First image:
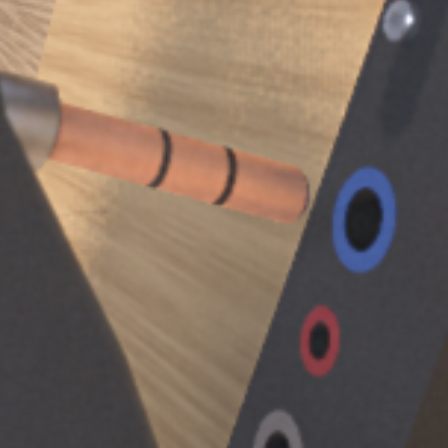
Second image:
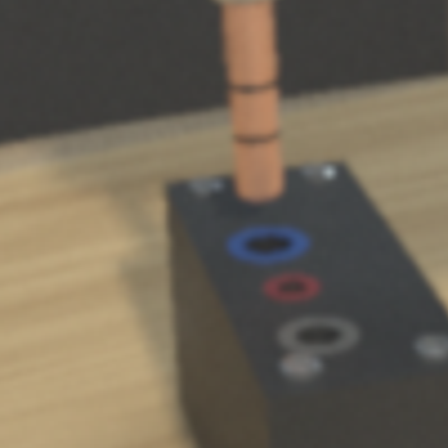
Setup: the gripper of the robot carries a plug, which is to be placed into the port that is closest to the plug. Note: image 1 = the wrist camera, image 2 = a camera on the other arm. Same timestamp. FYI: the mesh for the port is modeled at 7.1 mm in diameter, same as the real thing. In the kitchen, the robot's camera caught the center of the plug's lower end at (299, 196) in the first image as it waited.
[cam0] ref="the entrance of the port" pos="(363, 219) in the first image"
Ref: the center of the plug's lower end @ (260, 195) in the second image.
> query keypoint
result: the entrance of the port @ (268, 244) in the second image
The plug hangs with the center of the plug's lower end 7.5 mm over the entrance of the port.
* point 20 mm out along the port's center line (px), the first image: (196, 173)
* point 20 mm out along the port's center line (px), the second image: (262, 111)
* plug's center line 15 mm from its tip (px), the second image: (253, 94)
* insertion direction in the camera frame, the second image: [-0.01, 0.81, 0.58]
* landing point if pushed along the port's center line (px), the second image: (262, 244)
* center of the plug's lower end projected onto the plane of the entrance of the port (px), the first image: (360, 213)
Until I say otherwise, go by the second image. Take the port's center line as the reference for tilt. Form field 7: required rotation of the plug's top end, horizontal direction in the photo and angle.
Right, 2°
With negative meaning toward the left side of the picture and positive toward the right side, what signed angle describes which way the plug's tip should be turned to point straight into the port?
-2°
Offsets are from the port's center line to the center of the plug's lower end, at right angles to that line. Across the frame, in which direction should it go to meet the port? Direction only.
right
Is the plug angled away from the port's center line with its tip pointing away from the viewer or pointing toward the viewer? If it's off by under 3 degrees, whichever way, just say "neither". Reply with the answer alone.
neither
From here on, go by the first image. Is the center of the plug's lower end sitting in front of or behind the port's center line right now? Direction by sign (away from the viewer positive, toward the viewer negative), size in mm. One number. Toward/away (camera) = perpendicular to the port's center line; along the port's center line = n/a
0.6
